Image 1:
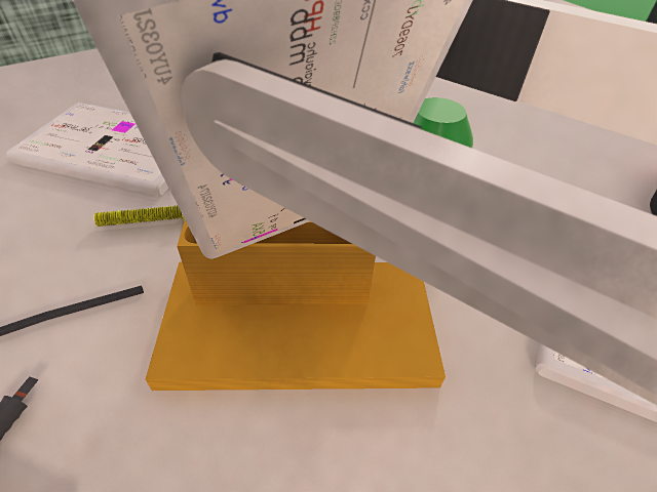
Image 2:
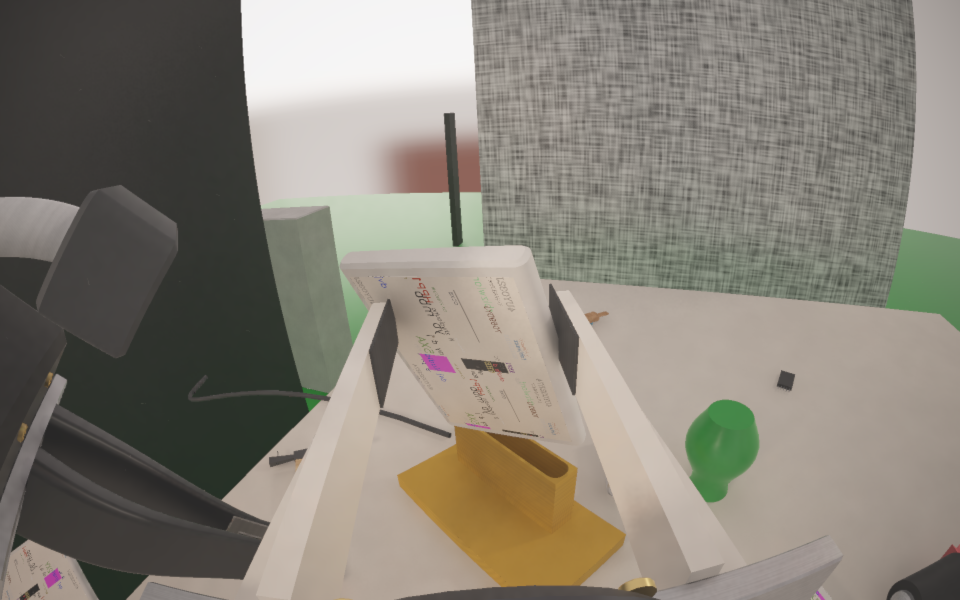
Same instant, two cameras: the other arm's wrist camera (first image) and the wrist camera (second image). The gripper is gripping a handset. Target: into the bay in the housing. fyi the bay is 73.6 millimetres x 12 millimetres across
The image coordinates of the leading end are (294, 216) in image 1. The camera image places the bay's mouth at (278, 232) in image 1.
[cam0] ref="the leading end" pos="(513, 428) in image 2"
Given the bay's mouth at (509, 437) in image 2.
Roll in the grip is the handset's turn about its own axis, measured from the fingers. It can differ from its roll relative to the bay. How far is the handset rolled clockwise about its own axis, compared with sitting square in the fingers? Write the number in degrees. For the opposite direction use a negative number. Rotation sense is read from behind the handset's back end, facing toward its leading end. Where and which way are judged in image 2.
24.7
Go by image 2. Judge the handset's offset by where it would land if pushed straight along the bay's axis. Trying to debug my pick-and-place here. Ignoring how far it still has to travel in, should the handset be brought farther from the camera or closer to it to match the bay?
Farther
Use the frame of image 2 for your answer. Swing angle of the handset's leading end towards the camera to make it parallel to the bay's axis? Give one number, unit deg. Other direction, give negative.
19.9
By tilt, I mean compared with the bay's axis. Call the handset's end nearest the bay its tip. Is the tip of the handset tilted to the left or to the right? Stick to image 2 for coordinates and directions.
The tip is tilted to the right.
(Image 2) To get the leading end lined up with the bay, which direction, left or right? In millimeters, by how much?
1.8 mm left
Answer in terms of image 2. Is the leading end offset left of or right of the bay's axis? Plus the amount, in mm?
1.8 mm right
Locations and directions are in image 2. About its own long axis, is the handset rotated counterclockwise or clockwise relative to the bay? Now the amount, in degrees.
25.6° counterclockwise
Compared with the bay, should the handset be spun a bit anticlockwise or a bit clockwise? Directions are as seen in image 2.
clockwise
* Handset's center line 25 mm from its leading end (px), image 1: (296, 185)
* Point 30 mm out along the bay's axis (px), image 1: (274, 170)
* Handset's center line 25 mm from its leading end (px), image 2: (498, 401)
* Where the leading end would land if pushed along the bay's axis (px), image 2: (513, 447)
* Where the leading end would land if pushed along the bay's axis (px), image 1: (294, 239)
